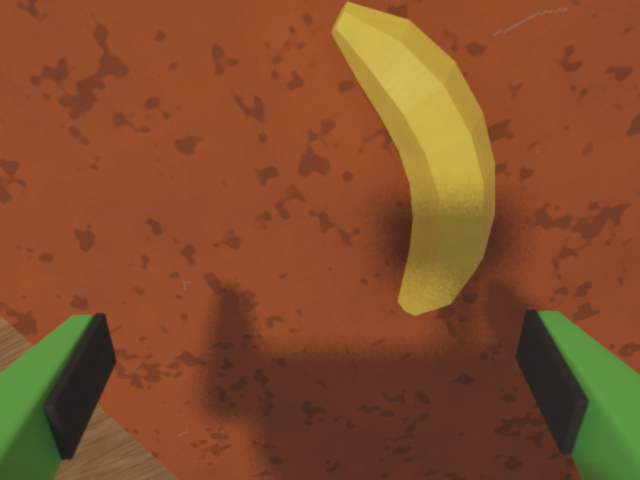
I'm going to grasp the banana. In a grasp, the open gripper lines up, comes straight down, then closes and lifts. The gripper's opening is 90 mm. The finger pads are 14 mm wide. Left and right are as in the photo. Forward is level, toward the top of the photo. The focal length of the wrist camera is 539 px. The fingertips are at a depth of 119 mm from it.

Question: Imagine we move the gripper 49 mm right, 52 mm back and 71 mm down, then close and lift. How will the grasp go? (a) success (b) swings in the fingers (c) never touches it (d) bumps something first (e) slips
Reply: e

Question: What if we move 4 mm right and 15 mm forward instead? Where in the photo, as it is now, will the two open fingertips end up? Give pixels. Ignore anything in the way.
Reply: (119, 281) and (553, 278)
